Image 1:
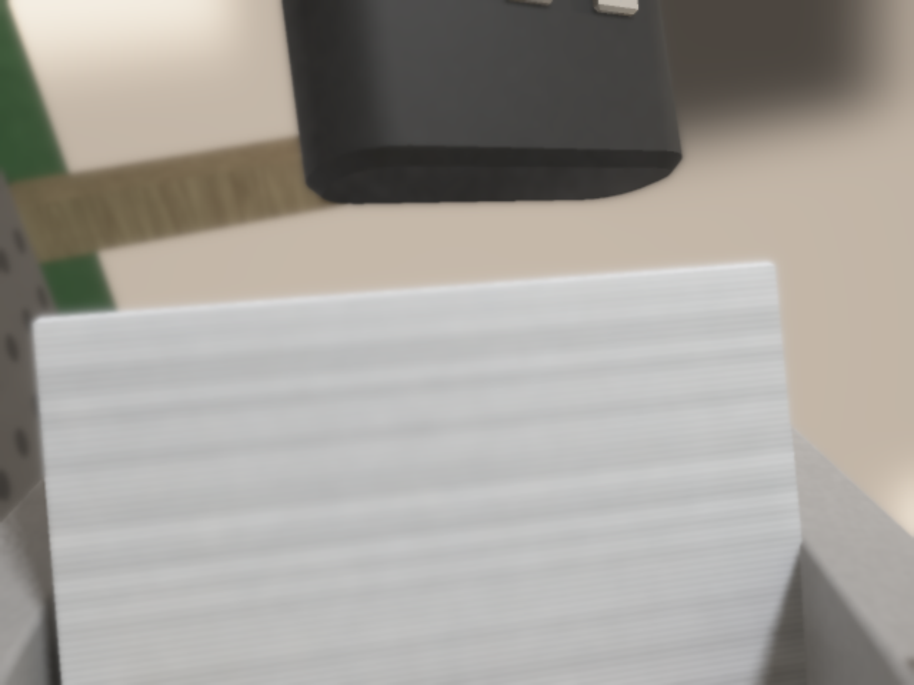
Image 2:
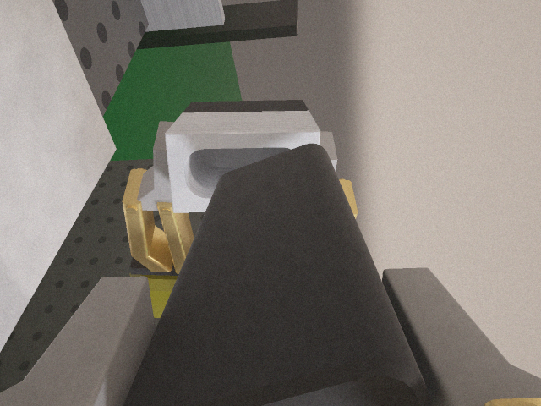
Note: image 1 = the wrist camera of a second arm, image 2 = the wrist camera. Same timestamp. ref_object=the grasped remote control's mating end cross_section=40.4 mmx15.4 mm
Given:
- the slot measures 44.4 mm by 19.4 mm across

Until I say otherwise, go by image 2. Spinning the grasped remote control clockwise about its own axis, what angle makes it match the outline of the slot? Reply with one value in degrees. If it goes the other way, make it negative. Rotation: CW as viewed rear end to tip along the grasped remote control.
19.6

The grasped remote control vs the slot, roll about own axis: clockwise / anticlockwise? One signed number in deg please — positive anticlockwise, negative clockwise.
19.6

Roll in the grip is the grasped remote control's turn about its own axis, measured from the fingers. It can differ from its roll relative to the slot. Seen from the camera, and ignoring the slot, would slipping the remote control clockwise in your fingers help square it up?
Yes

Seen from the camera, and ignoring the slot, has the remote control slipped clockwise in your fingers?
No

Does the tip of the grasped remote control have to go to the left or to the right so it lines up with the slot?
left

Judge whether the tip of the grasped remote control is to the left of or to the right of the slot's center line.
right

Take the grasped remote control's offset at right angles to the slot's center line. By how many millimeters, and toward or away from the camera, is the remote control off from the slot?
2.2 mm toward the camera.

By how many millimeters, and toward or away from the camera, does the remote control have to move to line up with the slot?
2.2 mm away from the camera.

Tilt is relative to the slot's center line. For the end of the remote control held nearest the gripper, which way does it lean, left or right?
left

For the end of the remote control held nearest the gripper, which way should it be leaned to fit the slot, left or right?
right

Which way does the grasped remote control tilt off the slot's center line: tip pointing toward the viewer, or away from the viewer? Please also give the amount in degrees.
away, 1.7 degrees

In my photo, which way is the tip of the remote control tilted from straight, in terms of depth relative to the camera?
Away from the camera

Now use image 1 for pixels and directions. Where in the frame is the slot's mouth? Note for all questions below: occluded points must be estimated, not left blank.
(413, 302)

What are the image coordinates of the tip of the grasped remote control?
(508, 186)

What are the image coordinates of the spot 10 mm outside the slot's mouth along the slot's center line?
(404, 199)

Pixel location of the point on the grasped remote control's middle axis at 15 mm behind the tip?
(487, 41)

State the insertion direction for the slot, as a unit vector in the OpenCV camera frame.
[0.09, 1.00, -0.01]

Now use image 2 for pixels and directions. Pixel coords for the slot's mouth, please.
(244, 173)

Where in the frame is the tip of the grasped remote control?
(273, 177)

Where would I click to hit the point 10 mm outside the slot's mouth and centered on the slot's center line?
(243, 182)

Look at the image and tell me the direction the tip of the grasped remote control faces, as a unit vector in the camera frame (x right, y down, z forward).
[0.02, -0.35, 0.93]

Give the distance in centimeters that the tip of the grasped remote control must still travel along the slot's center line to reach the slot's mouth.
1.11 cm

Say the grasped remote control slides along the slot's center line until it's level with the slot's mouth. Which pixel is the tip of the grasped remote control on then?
(272, 167)

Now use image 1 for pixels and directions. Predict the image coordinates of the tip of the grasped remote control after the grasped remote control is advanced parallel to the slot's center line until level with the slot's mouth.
(518, 295)

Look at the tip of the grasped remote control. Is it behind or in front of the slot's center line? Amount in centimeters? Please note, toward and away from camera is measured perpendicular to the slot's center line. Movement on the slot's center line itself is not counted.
behind, 0.36 cm

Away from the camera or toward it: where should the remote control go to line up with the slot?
Toward it

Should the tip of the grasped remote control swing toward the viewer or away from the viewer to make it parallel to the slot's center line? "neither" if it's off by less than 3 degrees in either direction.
neither

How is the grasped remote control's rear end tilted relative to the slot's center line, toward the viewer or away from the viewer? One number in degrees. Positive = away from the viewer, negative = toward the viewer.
1.4

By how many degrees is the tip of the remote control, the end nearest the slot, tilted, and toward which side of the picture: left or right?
2.7° to the right

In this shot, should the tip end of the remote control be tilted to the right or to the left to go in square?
It should be tilted to the left.
